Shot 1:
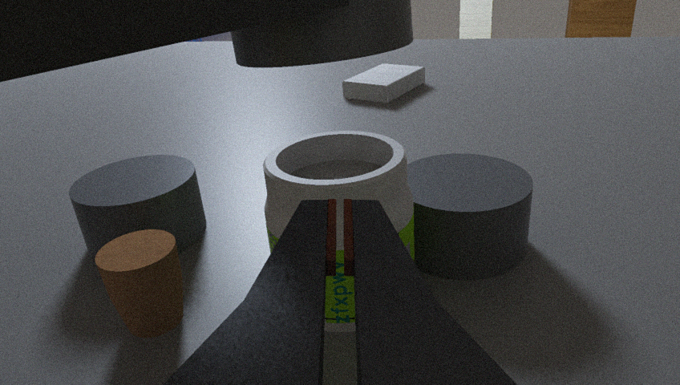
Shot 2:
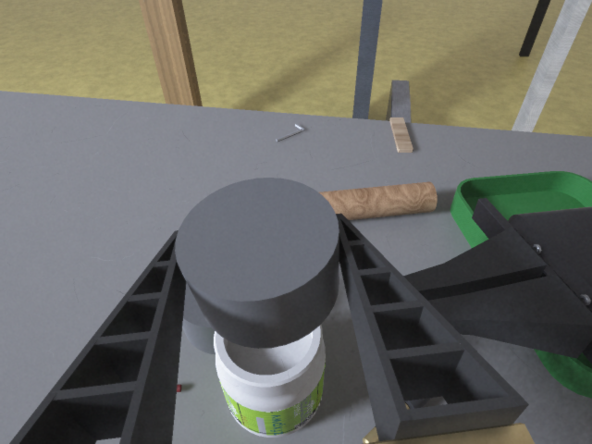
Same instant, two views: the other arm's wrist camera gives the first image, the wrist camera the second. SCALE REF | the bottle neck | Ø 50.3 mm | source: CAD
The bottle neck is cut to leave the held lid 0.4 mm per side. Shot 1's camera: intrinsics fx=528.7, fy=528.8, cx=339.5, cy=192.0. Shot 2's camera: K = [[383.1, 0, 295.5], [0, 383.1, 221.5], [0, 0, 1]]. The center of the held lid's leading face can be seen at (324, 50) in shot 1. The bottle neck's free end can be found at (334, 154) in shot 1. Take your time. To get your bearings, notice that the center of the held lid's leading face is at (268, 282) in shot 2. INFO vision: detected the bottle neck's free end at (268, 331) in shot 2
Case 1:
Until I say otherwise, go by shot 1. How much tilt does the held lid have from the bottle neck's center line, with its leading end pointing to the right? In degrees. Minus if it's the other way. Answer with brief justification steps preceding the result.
Leading end at (324, 50)
10 mm back along its center line: (320, 17)
If it were straight, that would be at (321, 17)
The difference has a component of 1.4 px to the left
At about 3.26 px/mm, that's 1.4 / 3.26 = 0.4 mm
Its back end leans asin(0.4 / 10) = 2° that way, so its leading end points to the right
=> +2
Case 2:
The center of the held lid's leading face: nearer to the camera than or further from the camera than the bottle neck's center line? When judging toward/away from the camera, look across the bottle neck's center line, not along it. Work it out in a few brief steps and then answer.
Shot 1: leading end at (324, 50), bottle neck at (334, 154)
Shot 2: leading end at (268, 282), bottle neck at (268, 331)
Let g be the gap along the axis, d the offset away from shot 1's camera, and s the offset to the right in shot 1
s ≈ -0.3 mm
In shot 1 it looks 32.7 mm out along the axis: 0.93 g + 0.38 d = 32.7
In shot 2 it looks 2.6 mm across the axis (right is positive): -1.0 d - 0.03 s = 2.6
Solving: g = 36.2 mm, d = -2.6 mm
=> Nearer
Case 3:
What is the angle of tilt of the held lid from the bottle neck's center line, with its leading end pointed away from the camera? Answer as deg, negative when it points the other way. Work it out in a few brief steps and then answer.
If it were straight, the held lid would be seen about 79° from end-on
It's seen about 83° from end-on
Its back end leans 83 - 79 = 4° further from the camera, so its leading end points nearer to the camera
=> -4
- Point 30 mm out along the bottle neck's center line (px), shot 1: (327, 69)
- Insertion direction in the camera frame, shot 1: [0.07, 0.89, 0.44]
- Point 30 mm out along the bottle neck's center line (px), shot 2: (263, 292)
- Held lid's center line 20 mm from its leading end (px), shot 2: (261, 250)
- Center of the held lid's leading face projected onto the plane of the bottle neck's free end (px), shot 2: (273, 331)
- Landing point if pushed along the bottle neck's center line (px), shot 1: (333, 157)
